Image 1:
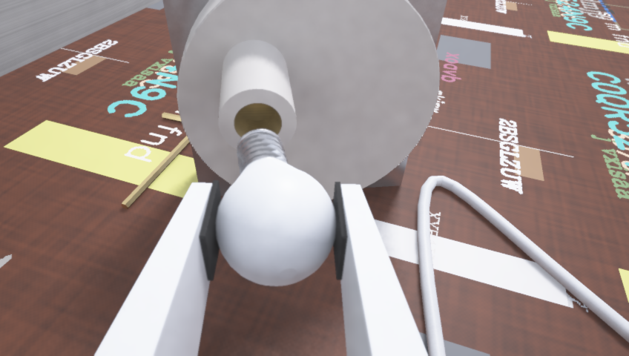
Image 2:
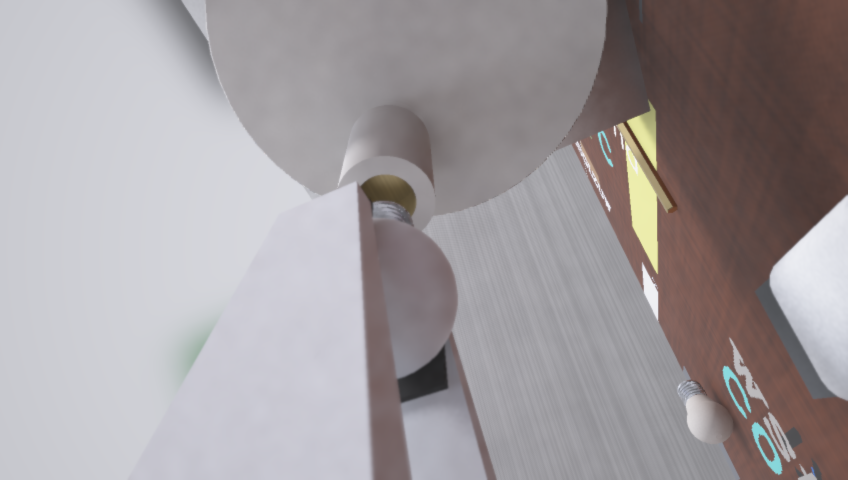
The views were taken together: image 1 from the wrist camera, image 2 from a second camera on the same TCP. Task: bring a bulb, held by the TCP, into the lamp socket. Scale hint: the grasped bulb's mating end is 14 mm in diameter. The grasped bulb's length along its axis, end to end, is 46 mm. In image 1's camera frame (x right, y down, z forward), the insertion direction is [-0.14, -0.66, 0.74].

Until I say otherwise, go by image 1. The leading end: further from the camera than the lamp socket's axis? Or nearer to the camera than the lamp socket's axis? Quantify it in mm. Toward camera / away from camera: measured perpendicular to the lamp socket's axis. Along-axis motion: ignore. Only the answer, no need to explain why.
0 mm
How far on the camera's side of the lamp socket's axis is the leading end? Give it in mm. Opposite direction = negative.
0
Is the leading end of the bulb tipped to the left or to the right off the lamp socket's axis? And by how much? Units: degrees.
left, 6°
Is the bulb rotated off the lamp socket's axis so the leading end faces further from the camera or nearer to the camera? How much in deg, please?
nearer, 2°
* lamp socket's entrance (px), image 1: (258, 123)
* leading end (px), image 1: (259, 146)
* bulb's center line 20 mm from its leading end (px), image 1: (269, 193)
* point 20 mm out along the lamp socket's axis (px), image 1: (260, 162)
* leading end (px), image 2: (384, 227)
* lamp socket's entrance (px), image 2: (386, 202)
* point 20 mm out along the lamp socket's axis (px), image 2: (383, 244)
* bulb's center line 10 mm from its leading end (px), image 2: (382, 246)
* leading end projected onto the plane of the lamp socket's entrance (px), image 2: (386, 201)
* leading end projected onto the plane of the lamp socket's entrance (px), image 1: (258, 124)
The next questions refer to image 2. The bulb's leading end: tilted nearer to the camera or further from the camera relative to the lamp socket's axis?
further
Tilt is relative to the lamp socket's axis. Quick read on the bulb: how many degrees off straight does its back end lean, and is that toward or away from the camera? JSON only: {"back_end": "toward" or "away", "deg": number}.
{"back_end": "toward", "deg": 6}
